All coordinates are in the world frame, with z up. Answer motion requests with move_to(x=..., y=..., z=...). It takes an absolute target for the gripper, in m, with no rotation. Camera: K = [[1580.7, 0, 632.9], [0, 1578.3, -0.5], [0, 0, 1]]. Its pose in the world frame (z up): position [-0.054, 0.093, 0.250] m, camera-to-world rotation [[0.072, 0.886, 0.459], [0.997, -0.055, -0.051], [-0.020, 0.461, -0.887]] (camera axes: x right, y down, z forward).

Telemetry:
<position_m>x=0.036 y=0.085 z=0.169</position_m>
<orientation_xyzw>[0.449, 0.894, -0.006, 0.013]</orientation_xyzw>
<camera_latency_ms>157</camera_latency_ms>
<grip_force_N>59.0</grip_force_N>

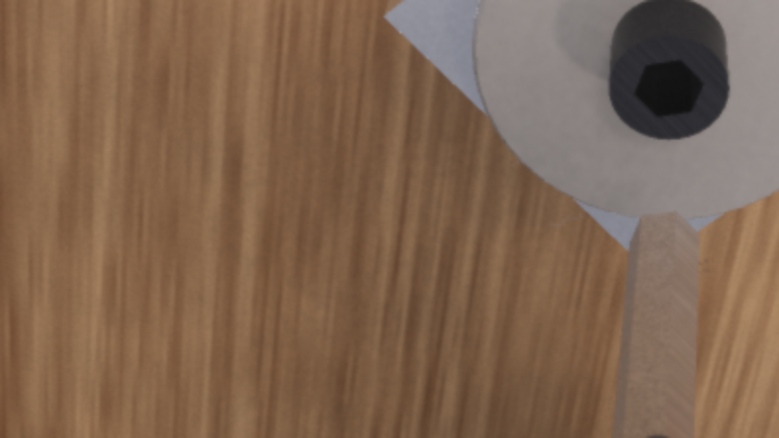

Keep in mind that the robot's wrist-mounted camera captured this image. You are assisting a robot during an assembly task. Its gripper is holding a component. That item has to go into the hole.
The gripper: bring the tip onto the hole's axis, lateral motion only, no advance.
move_to(x=0.034, y=0.086, z=0.169)
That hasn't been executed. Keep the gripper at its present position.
move_to(x=0.036, y=0.085, z=0.169)
